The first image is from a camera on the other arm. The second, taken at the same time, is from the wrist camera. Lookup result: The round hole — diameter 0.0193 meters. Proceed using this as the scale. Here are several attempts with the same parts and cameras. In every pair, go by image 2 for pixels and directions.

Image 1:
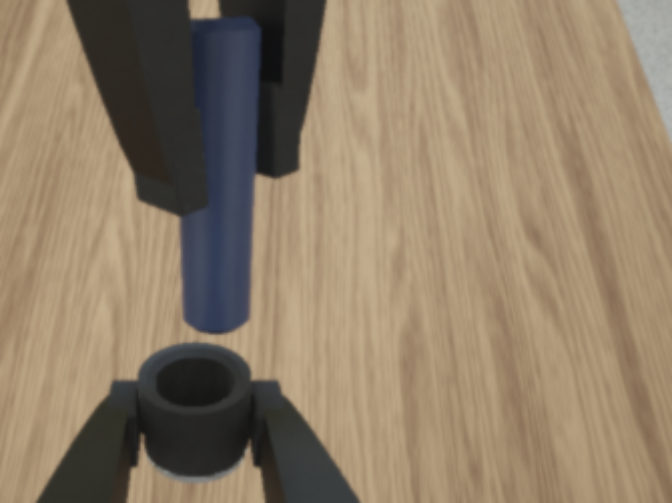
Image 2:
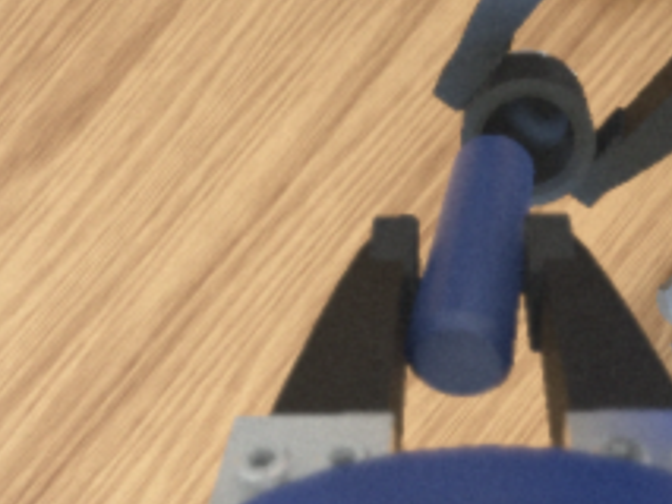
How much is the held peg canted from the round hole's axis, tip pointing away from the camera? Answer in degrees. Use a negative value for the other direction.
-6
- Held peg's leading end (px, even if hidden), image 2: [493, 167]
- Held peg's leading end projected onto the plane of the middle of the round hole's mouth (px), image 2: [494, 146]

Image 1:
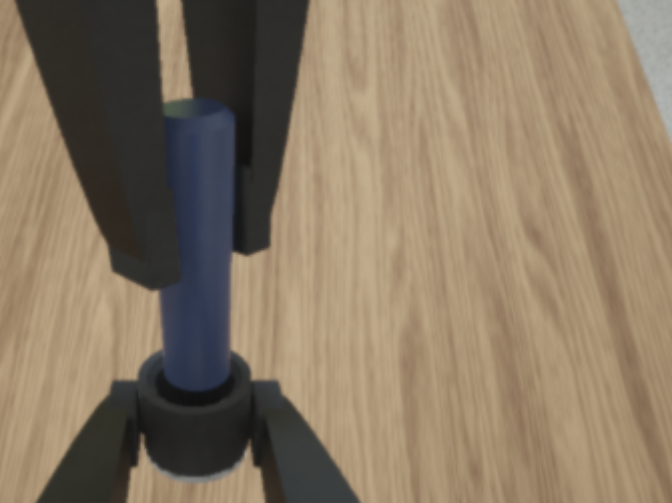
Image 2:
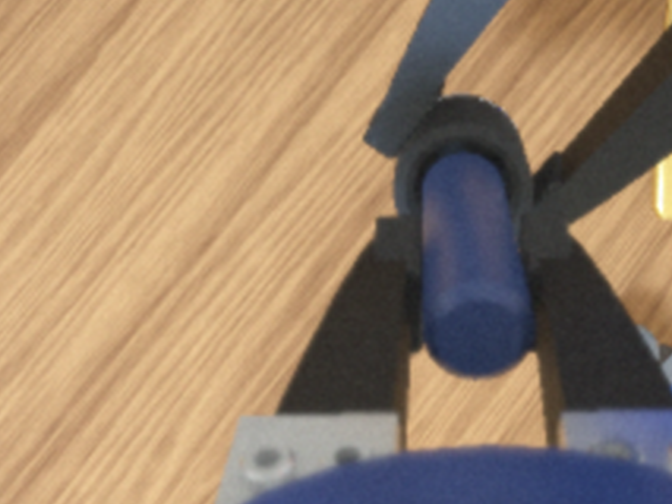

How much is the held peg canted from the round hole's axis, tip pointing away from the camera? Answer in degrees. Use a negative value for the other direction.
0

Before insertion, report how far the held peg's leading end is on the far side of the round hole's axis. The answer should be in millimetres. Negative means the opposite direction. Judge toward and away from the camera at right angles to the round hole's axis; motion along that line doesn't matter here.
-0.9
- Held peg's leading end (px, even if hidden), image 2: [462, 188]
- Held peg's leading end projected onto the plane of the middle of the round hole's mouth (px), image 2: [462, 187]

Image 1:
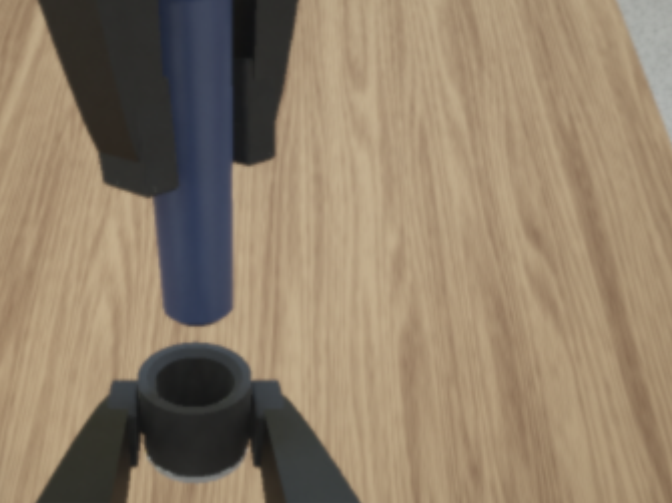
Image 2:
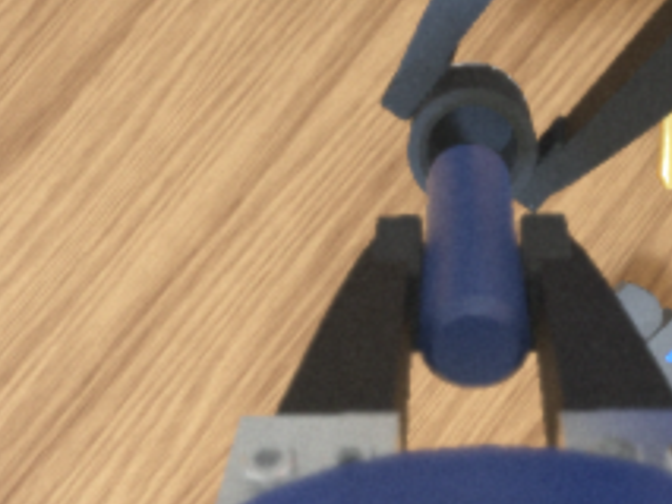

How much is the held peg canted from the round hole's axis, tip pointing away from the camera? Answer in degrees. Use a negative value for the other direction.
-3

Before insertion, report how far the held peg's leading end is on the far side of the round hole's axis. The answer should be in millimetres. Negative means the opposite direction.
-0.8
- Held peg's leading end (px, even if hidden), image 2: [468, 178]
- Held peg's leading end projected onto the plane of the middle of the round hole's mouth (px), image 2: [467, 148]

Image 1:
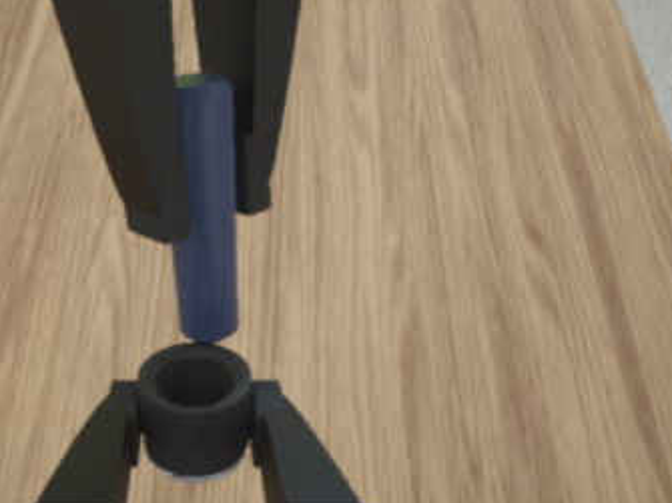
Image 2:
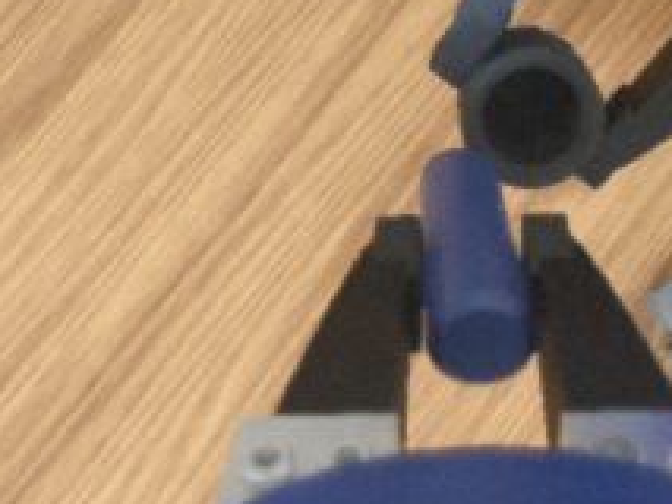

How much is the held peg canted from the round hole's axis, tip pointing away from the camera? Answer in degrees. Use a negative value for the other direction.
-3

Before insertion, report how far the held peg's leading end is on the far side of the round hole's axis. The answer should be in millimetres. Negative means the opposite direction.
9.2
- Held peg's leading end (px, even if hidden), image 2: [458, 182]
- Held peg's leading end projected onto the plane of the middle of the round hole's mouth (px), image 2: [458, 181]

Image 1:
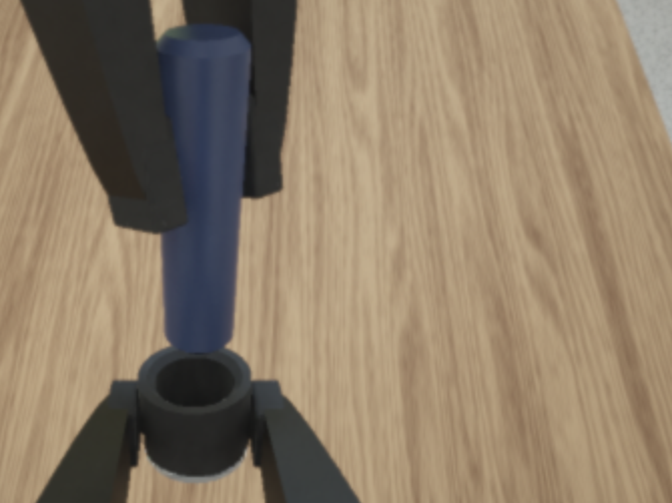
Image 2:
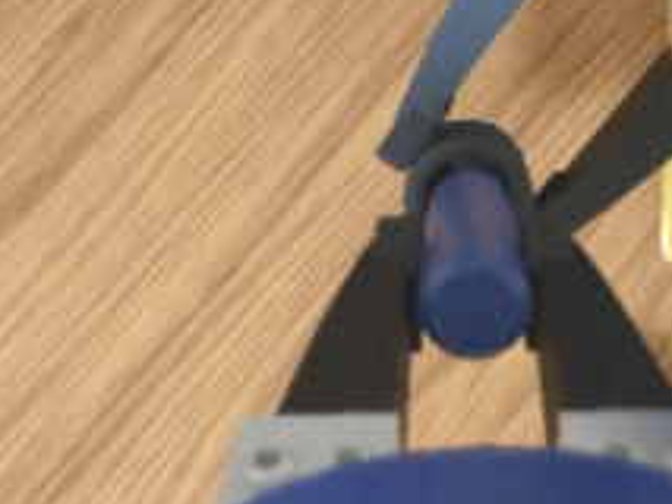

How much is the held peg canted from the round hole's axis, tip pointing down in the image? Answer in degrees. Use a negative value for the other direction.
2

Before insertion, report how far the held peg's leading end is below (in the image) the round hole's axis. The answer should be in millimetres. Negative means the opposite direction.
-1.8
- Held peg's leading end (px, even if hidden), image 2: [468, 208]
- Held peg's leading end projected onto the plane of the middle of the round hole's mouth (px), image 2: [468, 193]
